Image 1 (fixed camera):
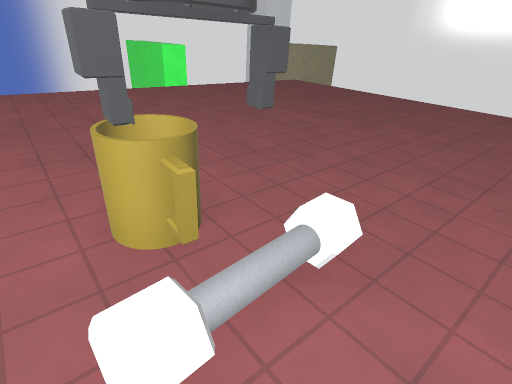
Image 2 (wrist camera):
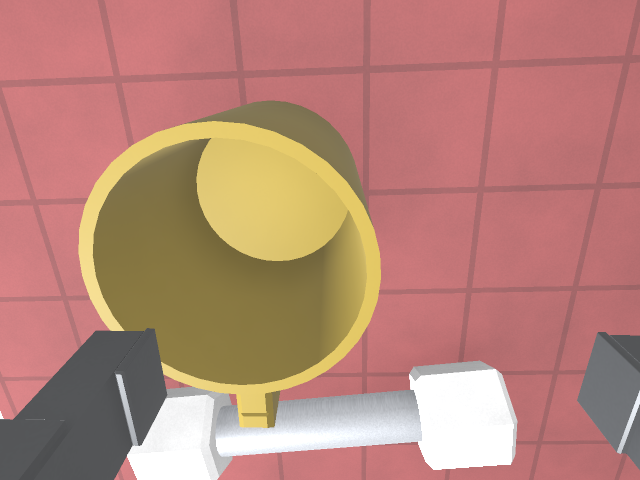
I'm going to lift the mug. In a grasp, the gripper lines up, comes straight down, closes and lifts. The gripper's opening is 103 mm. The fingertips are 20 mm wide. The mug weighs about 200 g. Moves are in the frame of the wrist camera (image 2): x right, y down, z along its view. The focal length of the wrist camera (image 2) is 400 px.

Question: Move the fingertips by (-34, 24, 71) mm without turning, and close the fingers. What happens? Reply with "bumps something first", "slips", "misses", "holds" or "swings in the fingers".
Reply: holds

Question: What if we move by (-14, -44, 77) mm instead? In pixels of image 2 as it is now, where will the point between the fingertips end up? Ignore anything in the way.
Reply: (317, 208)

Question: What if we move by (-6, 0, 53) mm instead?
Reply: (338, 320)

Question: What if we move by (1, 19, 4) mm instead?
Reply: (370, 434)

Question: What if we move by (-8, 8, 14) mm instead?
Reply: (337, 377)
